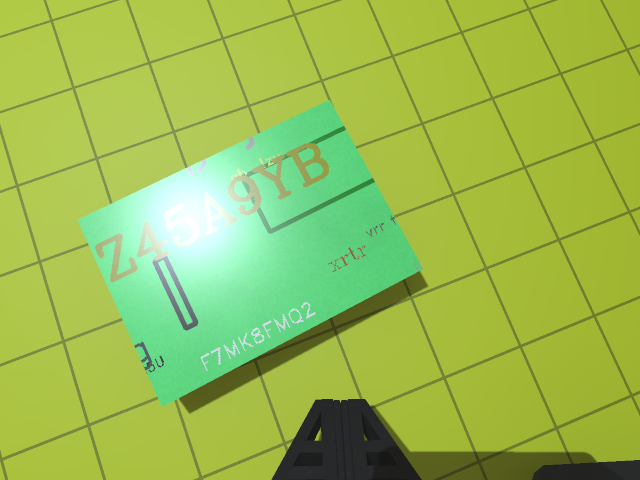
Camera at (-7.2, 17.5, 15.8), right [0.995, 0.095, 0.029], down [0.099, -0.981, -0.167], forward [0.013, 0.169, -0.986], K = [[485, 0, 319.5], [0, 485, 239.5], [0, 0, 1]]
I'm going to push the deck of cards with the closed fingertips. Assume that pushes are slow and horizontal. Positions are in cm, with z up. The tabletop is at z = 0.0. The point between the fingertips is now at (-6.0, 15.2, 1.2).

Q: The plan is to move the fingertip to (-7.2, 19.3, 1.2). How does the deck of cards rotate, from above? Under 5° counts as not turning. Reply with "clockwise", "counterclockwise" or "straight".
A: counterclockwise

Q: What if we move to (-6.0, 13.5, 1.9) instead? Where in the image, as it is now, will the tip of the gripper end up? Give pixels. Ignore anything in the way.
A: (335, 479)

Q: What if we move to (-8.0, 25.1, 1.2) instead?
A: (302, 80)

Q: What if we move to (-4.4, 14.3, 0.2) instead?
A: (386, 439)

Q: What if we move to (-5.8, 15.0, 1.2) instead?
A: (343, 415)
